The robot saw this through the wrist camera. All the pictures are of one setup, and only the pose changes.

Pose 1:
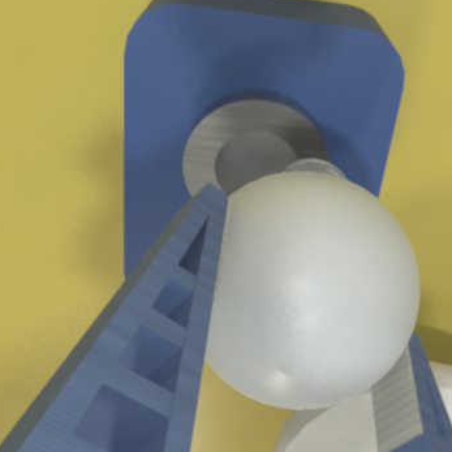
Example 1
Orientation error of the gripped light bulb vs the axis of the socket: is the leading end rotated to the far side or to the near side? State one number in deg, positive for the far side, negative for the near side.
5
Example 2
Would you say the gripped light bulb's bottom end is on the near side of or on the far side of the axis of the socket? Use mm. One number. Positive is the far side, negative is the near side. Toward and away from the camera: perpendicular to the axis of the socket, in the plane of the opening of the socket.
5.7
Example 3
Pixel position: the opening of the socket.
(256, 169)
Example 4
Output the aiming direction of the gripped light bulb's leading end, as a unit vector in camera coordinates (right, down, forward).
[0.06, -0.42, 0.91]
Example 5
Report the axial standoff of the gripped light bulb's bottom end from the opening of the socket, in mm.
1.5 mm

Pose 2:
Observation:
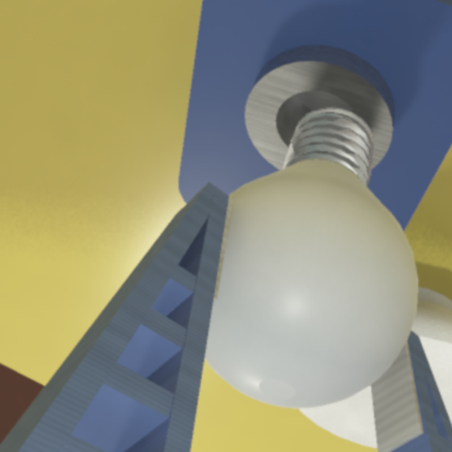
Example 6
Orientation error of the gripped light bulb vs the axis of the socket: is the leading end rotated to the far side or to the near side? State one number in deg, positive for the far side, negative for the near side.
0
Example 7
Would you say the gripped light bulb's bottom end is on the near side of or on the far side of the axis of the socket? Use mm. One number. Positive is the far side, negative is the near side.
-0.9
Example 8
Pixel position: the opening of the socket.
(317, 127)
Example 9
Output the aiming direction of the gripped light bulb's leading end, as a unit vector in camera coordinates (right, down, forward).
[0.17, -0.69, 0.70]
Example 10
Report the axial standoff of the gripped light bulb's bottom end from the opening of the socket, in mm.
3.8 mm

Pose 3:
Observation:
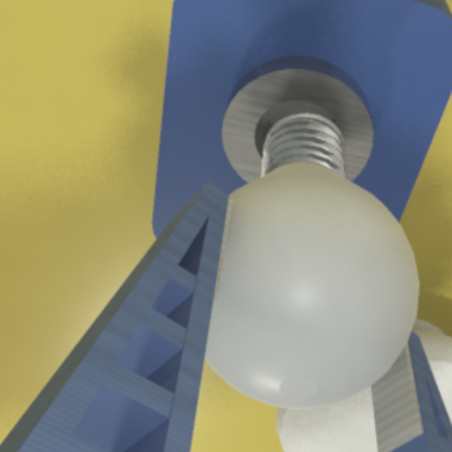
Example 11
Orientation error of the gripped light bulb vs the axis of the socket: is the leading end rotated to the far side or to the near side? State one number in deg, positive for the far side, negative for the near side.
-5
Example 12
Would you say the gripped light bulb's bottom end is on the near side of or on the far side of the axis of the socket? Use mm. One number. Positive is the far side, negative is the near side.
0.7
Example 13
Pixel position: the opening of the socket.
(297, 139)
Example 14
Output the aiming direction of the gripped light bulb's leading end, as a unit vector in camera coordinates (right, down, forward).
[0.01, -0.67, 0.74]
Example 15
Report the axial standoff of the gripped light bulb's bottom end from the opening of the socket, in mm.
0.8 mm

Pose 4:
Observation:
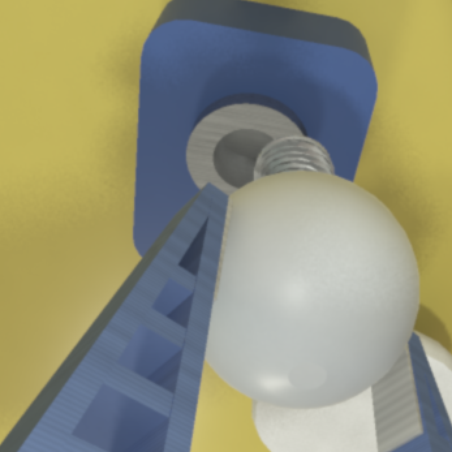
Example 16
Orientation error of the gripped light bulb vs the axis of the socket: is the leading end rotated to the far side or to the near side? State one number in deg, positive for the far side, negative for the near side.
1
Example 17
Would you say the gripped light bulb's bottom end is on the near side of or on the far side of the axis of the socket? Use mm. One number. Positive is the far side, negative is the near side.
-12.5
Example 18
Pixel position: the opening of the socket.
(248, 160)
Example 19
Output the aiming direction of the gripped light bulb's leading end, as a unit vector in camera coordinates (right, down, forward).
[-0.05, -0.55, 0.83]
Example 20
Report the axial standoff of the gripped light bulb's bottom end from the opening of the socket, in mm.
23.7 mm

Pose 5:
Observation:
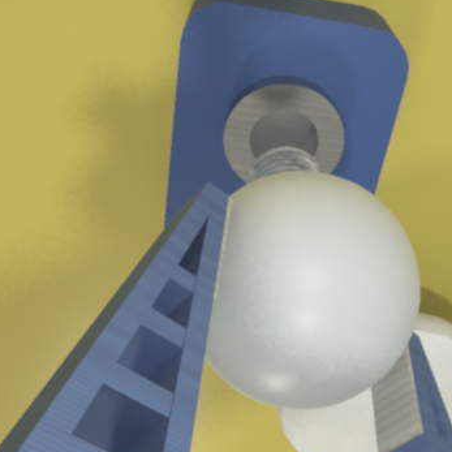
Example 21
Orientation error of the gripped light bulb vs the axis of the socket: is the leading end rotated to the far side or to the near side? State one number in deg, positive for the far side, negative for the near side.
2
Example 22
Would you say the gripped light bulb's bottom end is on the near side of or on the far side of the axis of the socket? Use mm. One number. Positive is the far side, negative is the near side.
-4.8
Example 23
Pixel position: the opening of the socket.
(284, 141)
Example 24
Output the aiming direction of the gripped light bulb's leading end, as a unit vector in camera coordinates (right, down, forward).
[-0.10, -0.49, 0.87]
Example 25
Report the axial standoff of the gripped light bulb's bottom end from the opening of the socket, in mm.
29.8 mm

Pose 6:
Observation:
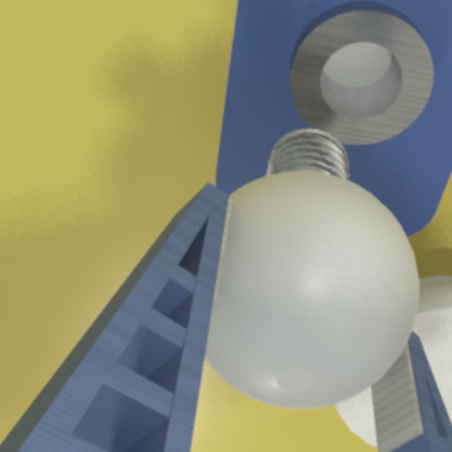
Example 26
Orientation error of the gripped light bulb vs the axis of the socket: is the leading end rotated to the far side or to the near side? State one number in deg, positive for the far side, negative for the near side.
0
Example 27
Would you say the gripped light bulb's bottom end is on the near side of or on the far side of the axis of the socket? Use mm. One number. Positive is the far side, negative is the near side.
10.6
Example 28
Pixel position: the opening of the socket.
(361, 82)
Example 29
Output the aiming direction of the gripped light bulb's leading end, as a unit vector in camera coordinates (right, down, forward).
[0.04, -0.59, 0.81]
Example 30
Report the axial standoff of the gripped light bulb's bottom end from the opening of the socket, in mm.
13.8 mm

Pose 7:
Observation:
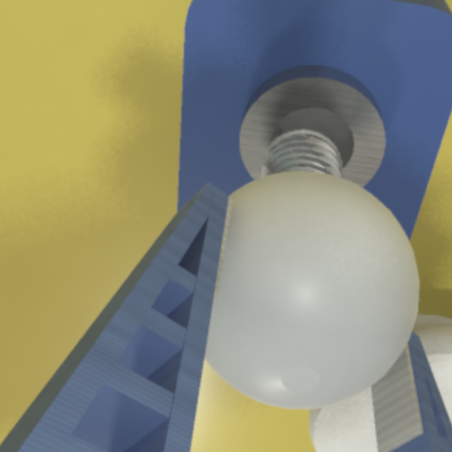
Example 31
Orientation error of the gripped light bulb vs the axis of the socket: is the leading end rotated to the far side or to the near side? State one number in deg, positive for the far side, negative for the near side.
0
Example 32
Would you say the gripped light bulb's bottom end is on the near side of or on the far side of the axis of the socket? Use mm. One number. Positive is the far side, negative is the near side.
1.9
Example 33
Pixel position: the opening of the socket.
(312, 145)
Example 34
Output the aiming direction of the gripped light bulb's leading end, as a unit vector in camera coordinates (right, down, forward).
[0.00, -0.58, 0.81]
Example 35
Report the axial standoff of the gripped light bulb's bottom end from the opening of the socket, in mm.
3.8 mm

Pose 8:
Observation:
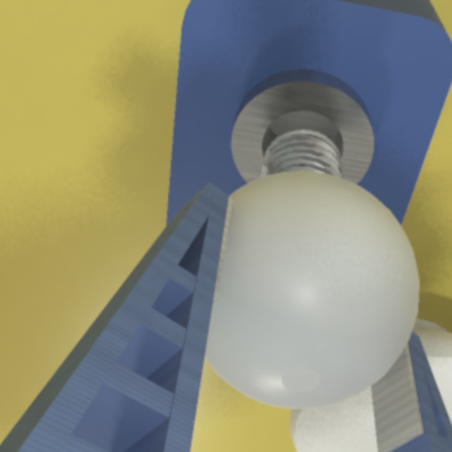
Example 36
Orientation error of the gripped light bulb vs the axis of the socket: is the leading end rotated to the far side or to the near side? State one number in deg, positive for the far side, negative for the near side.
0
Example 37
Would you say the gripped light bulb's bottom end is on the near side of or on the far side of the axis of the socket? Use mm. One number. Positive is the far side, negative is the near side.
0.0
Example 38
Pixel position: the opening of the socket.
(302, 147)
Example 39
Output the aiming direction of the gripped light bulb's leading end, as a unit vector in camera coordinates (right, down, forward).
[0.00, -0.58, 0.81]
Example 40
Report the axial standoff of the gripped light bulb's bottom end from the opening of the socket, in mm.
6.2 mm
